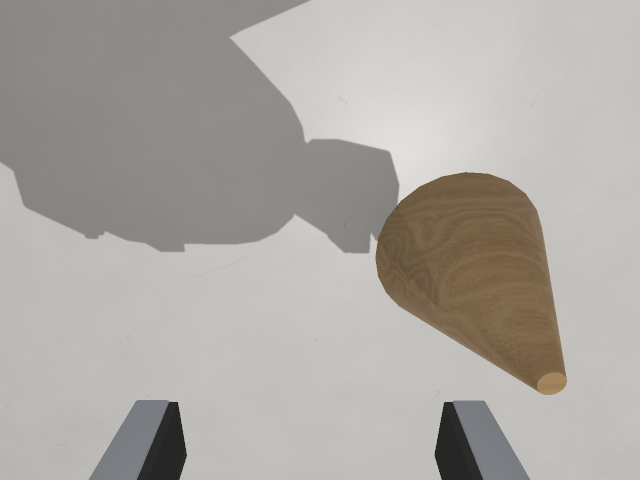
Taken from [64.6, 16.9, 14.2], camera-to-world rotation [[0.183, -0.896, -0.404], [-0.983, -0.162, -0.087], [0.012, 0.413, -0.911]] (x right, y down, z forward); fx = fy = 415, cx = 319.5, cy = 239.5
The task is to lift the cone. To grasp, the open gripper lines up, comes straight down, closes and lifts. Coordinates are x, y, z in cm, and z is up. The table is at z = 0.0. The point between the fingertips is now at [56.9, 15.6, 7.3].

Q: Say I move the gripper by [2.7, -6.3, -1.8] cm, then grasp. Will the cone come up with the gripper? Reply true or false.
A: true

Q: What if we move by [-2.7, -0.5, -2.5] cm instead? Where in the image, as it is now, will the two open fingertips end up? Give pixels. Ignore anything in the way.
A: [217, 426] and [404, 426]

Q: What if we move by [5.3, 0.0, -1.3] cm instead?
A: [216, 190] and [499, 192]

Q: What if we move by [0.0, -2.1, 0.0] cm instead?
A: [274, 439] and [523, 439]

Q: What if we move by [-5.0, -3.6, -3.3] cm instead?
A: [305, 462] and [467, 462]

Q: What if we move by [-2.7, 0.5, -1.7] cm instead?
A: [177, 441] and [377, 441]

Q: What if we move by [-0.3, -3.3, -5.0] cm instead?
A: [320, 327] and [487, 327]

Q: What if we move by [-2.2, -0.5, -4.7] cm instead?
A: [233, 363] and [397, 364]

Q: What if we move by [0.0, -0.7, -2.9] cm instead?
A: [237, 350] and [436, 350]
